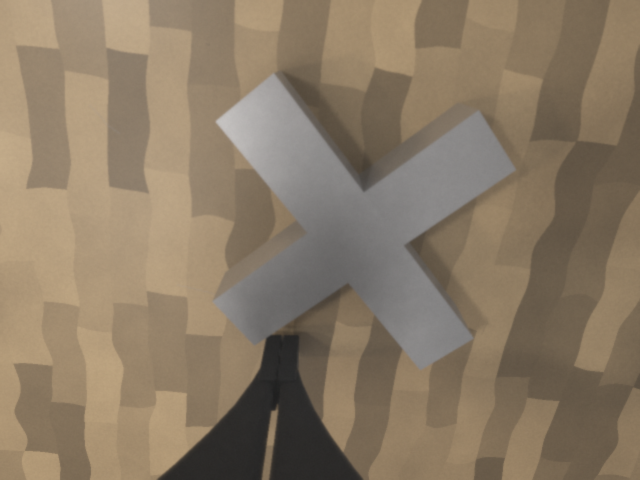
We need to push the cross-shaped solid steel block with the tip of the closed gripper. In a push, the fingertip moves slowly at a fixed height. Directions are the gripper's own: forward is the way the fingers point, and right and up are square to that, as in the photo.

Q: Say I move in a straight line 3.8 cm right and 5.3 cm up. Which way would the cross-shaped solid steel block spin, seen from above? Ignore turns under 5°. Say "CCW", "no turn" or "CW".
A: CCW
